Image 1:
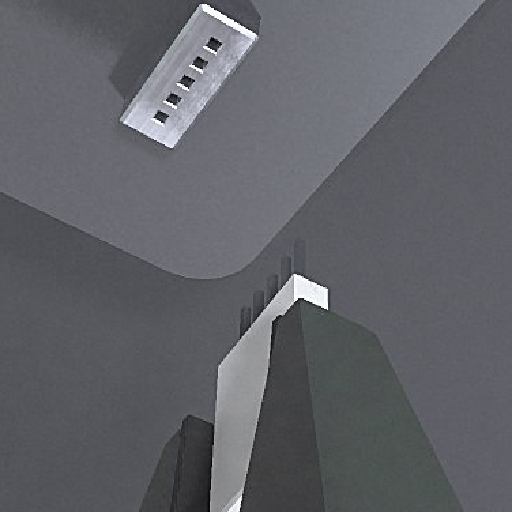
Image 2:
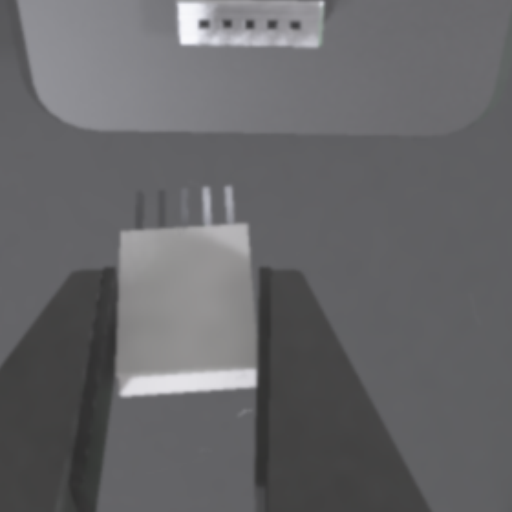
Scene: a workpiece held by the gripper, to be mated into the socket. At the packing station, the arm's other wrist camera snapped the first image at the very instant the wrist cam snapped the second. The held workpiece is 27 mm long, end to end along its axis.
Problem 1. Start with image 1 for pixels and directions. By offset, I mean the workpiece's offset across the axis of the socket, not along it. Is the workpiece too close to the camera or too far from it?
Too far

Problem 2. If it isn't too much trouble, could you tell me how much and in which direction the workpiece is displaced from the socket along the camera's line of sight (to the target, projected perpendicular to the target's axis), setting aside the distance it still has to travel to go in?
12.9 mm away from the camera

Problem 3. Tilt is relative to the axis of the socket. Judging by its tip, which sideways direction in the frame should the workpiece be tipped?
Right

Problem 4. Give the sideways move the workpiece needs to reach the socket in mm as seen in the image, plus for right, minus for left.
-10.5 mm

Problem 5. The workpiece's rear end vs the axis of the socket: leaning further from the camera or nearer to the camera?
nearer

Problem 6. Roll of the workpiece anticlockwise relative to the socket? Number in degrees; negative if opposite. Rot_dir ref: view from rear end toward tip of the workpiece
1
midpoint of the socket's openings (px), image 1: (186, 82)
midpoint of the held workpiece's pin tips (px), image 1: (272, 276)
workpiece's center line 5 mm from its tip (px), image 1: (271, 310)
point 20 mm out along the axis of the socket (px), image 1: (160, 223)
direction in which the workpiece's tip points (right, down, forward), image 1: [-0.05, -0.68, 0.73]
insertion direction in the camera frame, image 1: [0.00, -0.73, 0.69]
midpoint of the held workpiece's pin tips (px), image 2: (184, 191)
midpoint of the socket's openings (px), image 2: (249, 25)
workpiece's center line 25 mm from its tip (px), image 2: (188, 368)
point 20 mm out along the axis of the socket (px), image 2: (244, 143)
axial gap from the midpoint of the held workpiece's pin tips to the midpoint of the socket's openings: 11.3 mm
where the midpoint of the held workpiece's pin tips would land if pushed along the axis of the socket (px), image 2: (190, 127)
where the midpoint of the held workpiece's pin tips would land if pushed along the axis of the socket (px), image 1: (278, 200)

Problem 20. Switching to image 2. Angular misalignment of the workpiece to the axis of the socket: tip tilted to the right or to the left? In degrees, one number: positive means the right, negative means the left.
-5

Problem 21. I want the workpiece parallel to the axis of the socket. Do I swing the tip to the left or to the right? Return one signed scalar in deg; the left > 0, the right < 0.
-5
